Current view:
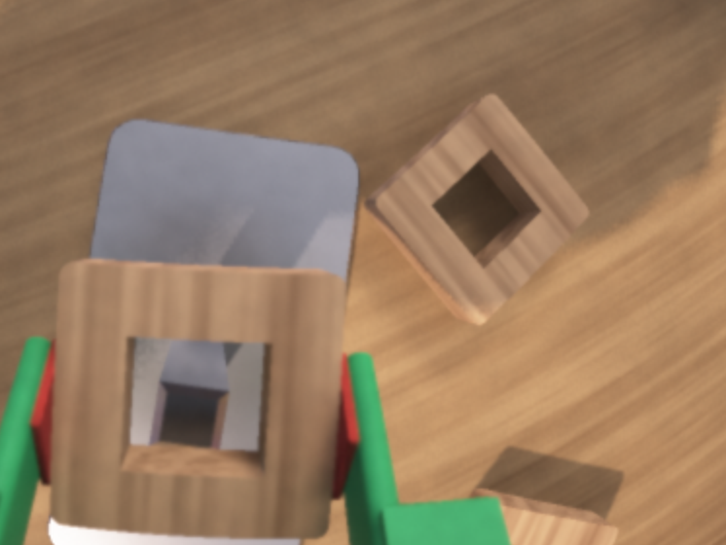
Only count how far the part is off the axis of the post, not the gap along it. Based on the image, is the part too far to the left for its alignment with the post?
No
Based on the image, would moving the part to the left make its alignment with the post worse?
No
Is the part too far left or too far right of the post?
right
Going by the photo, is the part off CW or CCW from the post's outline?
It's off 6° CCW.
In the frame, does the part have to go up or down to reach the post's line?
It has to go down in the frame.
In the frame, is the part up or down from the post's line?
It's up from the line in the frame.
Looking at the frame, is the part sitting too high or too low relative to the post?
Too high
